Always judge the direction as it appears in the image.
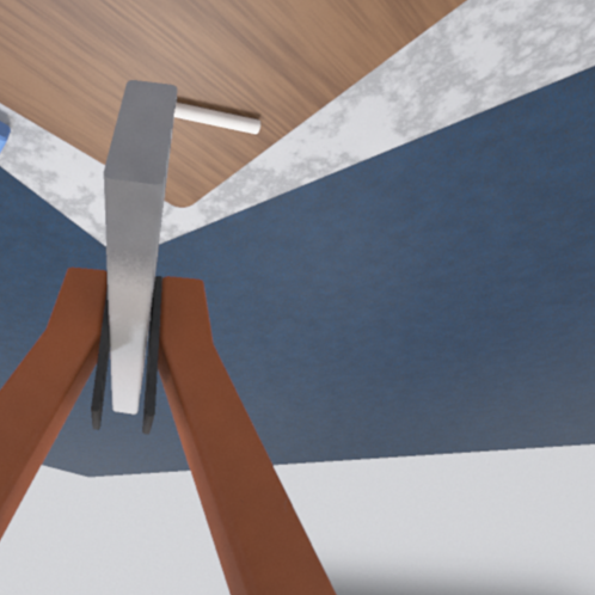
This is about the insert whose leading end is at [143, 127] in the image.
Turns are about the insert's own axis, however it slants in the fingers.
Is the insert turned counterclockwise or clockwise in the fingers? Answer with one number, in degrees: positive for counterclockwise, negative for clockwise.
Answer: -4
